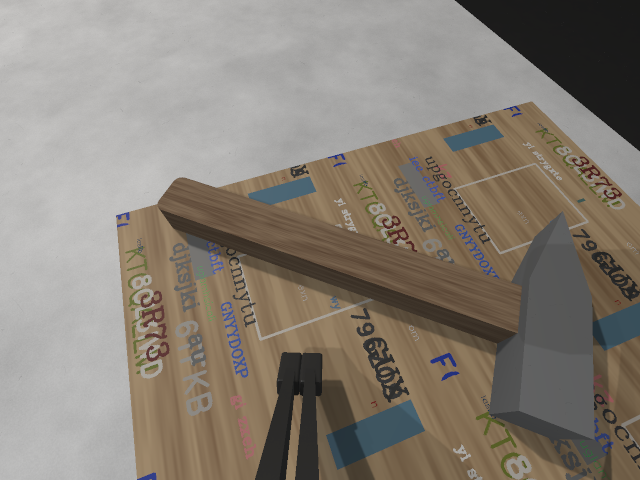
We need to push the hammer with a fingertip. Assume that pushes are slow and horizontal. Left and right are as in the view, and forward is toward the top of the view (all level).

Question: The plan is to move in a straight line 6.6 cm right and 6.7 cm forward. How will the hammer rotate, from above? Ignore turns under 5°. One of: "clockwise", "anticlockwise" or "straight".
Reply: clockwise

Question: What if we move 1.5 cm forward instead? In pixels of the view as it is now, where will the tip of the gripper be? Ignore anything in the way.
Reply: [302, 329]
